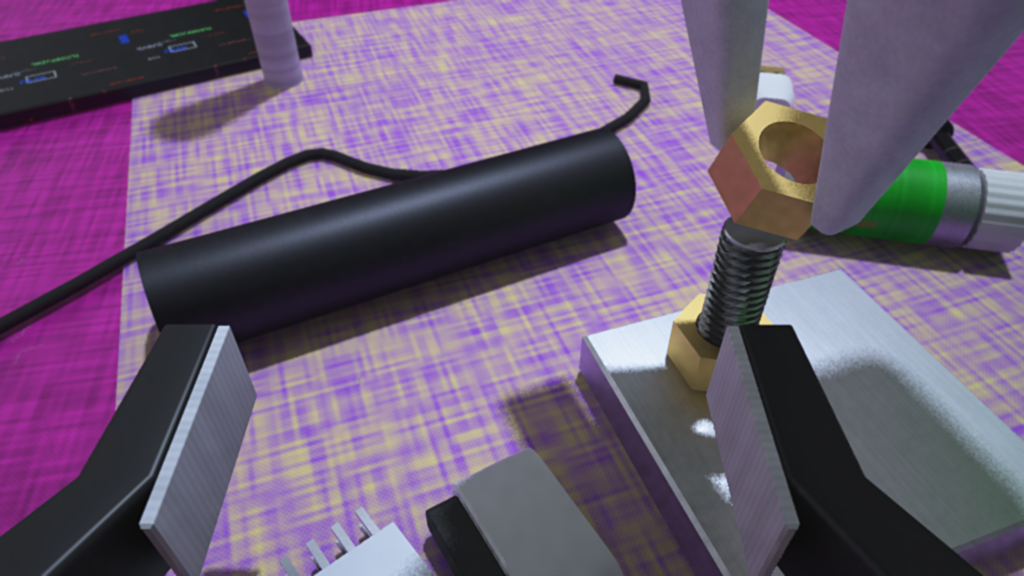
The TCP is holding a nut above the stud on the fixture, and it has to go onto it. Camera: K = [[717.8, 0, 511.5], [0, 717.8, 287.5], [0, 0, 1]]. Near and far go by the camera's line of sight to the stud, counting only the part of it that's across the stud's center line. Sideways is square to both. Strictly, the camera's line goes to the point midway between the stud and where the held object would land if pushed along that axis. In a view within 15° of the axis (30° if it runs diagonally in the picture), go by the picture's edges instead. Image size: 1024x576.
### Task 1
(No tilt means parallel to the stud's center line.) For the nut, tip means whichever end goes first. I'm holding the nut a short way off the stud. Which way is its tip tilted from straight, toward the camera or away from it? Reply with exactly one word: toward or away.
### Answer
away

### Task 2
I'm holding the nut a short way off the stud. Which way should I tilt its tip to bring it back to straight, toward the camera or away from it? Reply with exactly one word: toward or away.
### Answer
toward

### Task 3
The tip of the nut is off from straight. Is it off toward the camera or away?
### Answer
away

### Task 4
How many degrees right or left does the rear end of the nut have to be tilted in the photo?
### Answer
16° left.

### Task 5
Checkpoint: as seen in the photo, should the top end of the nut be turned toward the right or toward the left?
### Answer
left
